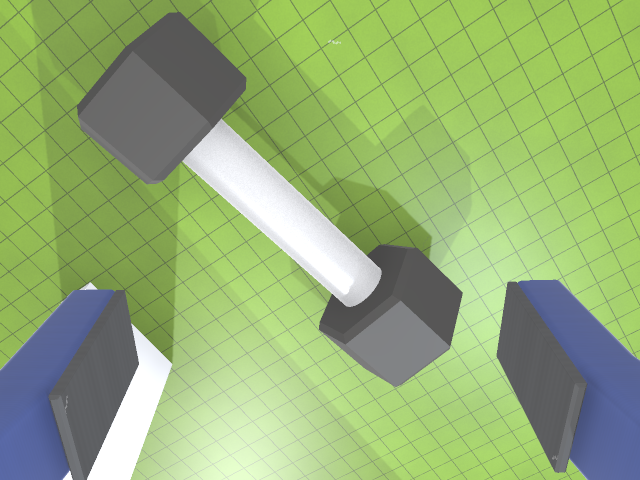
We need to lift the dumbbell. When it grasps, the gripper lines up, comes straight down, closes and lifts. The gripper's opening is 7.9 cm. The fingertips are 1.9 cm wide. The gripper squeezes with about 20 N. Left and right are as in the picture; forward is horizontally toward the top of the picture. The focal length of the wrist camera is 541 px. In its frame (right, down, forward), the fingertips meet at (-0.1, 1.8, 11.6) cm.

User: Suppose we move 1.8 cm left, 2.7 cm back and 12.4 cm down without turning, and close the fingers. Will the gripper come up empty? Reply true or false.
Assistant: true

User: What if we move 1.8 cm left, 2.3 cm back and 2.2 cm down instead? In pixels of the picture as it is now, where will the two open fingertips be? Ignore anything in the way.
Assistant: (104, 352) and (397, 346)

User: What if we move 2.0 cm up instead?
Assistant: (99, 392) and (537, 382)
